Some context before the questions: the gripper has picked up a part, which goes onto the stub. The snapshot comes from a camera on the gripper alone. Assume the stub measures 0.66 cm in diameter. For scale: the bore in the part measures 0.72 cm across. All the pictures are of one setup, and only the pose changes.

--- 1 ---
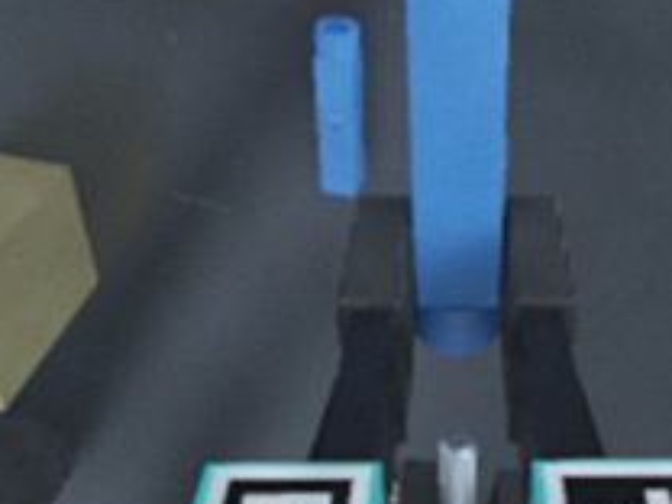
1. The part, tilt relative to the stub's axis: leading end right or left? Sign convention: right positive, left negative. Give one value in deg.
0
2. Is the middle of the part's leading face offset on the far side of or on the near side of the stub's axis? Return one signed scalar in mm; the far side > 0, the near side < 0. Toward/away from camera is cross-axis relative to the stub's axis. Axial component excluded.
0.0
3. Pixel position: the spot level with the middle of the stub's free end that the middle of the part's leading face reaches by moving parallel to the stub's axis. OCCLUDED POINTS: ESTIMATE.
(457, 441)
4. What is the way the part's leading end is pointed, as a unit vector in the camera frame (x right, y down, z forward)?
[-0.02, 0.85, 0.53]

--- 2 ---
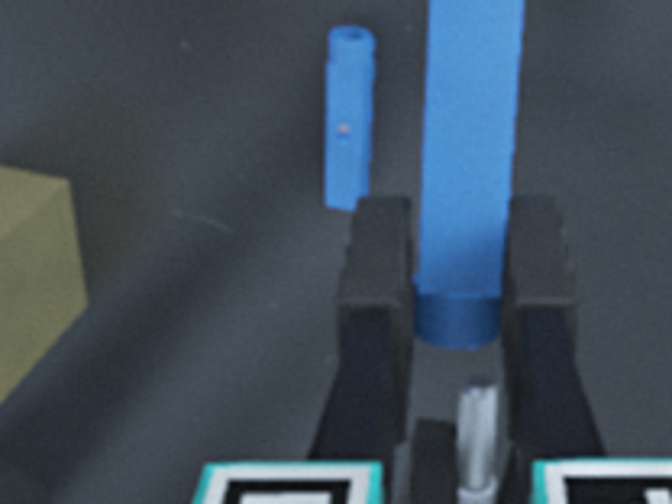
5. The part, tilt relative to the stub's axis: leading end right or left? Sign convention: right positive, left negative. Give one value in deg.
-1
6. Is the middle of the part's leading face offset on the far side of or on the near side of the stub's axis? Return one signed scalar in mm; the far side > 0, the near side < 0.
-3.8
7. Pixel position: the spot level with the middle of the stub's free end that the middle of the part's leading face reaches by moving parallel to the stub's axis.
(453, 393)
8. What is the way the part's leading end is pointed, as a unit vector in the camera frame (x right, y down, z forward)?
[-0.07, 0.95, 0.32]

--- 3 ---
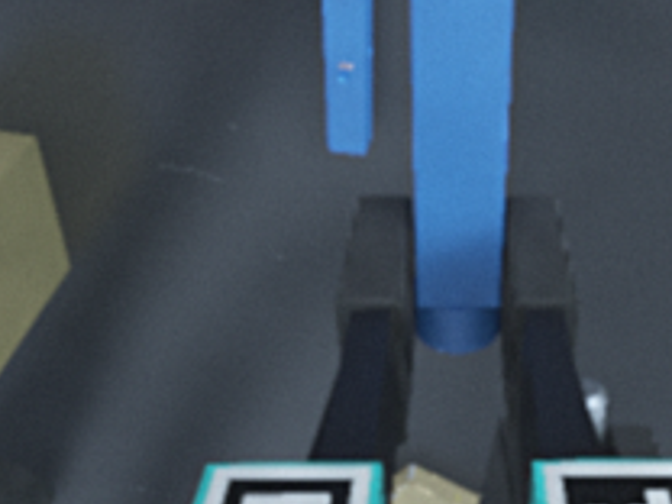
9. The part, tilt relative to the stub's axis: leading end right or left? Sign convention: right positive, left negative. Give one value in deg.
-1
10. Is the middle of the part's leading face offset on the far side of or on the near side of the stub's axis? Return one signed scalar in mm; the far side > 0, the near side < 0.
12.9
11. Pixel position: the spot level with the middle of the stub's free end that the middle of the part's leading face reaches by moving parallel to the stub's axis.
(457, 328)
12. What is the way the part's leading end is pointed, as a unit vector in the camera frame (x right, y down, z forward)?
[-0.03, 0.85, 0.52]
